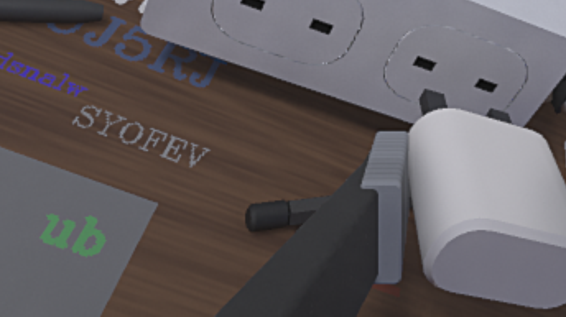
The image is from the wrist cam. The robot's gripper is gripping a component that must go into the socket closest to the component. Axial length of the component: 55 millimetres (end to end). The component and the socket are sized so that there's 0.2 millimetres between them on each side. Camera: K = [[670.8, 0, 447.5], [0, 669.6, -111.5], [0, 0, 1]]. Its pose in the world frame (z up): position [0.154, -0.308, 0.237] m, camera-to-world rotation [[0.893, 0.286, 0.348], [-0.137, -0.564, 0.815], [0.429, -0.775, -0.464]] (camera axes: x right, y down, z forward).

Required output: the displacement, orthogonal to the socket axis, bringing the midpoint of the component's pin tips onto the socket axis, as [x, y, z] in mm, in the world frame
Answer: [0.3, -0.1, -6.8]
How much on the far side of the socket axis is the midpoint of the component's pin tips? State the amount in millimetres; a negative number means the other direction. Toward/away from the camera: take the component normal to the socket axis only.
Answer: -6.3
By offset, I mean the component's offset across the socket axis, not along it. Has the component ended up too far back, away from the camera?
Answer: No
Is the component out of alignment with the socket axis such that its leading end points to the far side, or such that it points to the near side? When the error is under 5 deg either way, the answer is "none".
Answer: far side
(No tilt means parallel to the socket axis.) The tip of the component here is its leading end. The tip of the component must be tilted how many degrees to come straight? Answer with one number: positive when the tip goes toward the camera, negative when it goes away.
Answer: +8°
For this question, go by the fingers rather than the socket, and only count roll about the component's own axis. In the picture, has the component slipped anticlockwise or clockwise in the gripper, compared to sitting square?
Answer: clockwise
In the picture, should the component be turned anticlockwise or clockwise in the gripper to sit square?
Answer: anticlockwise
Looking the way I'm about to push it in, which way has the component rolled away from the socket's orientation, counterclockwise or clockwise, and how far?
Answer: Clockwise, 2°.
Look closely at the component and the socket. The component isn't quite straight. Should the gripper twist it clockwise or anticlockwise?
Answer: anticlockwise
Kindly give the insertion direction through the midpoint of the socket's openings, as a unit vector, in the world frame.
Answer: [0.17, 0.98, 0.00]
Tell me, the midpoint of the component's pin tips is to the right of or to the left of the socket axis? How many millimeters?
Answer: right, 2.6 mm
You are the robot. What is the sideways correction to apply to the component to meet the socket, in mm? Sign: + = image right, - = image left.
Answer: -2.6 mm
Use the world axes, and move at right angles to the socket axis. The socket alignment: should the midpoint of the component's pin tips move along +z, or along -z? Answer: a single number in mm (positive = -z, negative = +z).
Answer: 6.8
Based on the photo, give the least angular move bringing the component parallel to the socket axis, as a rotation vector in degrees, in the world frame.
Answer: [12, -2, -7]
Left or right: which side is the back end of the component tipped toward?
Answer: Right
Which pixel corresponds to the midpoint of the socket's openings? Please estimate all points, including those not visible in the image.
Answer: (455, 74)
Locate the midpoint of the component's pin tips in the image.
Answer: (464, 105)
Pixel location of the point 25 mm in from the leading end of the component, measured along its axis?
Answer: (483, 168)
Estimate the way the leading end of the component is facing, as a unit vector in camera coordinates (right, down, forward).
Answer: [-0.18, -0.37, 0.91]
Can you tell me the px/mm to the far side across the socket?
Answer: 2.2
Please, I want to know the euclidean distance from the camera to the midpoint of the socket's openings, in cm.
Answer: 22.5 cm
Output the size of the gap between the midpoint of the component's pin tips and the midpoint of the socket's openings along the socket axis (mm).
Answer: 18.1 mm
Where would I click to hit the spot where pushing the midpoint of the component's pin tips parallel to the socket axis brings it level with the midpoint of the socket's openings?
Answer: (464, 60)
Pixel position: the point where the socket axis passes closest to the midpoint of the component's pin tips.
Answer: (455, 119)
